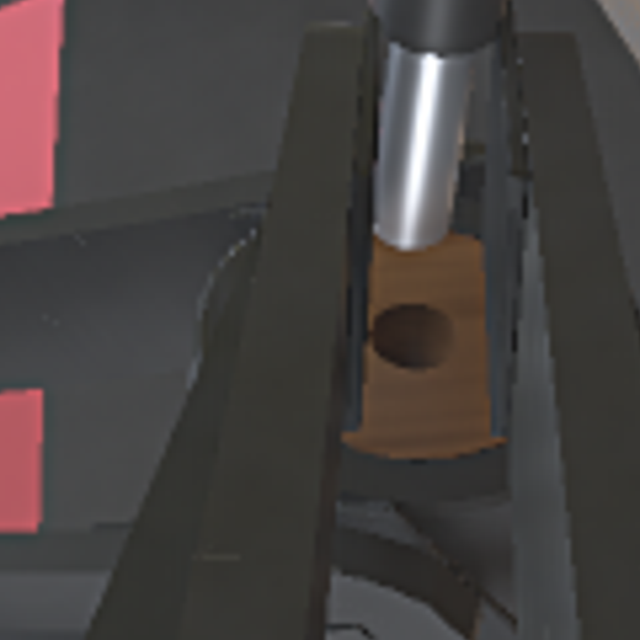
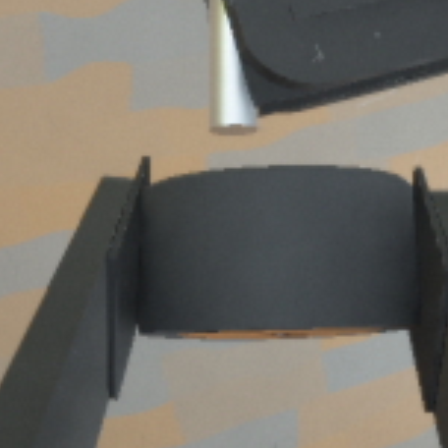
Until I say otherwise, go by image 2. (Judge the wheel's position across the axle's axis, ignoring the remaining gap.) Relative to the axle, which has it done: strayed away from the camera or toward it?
away
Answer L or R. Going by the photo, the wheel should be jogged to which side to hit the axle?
L
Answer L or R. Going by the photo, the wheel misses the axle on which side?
R
